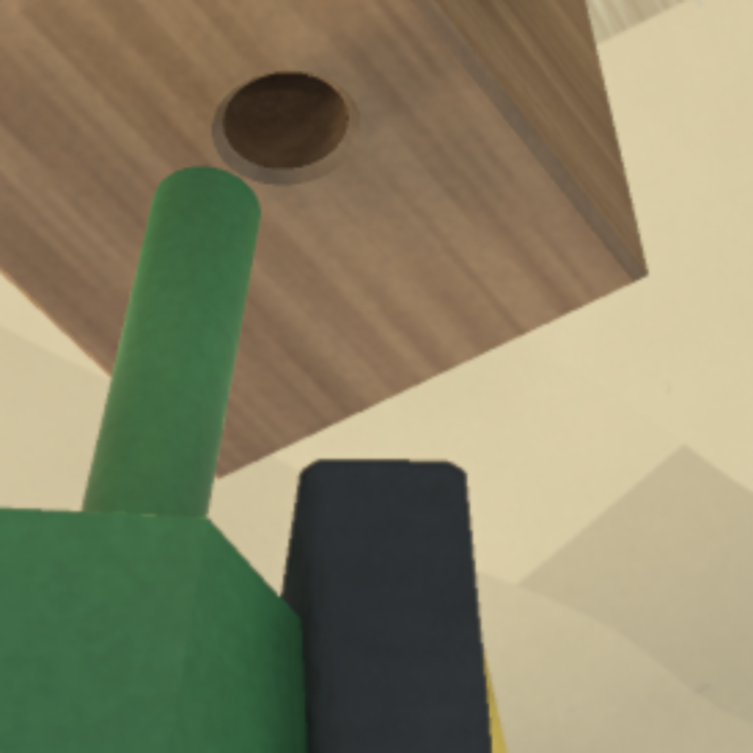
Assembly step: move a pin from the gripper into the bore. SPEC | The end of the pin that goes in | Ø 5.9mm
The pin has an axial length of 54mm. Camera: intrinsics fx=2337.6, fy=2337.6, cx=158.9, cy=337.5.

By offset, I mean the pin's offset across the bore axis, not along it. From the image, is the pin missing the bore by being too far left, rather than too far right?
Yes
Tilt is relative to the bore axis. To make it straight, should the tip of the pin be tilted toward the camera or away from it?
The tip should be tilted 3° toward the camera.
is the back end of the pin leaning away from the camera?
no
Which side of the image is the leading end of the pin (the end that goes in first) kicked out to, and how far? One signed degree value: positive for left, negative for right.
-9°
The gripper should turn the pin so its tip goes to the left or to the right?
So the tip goes to the left.
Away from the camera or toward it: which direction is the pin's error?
Away from the camera.
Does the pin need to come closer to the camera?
Yes.
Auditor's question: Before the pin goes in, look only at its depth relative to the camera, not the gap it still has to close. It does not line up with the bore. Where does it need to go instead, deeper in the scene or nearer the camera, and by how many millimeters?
Nearer the camera, 2.2 mm
